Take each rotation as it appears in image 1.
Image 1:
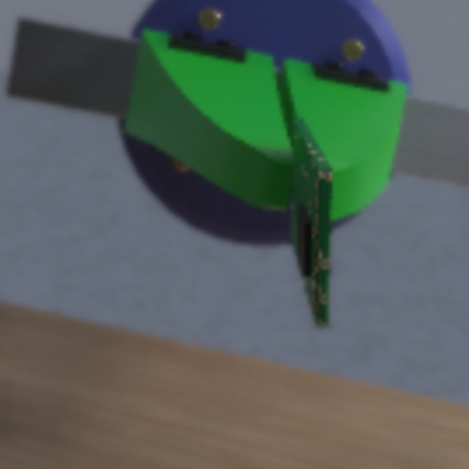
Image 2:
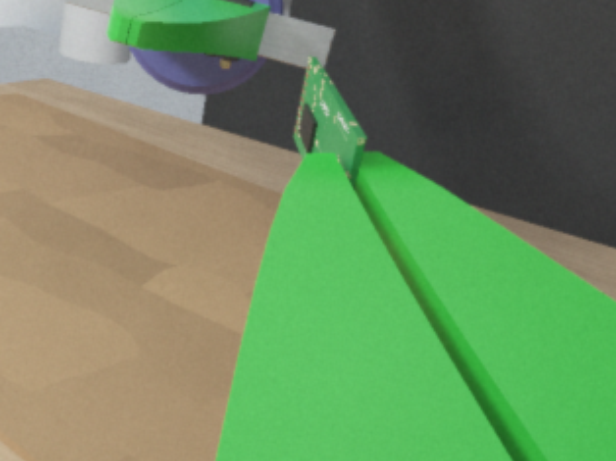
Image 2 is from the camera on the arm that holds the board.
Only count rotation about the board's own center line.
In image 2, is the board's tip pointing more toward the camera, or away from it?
away
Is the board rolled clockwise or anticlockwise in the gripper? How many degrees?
anticlockwise, 9.8 degrees
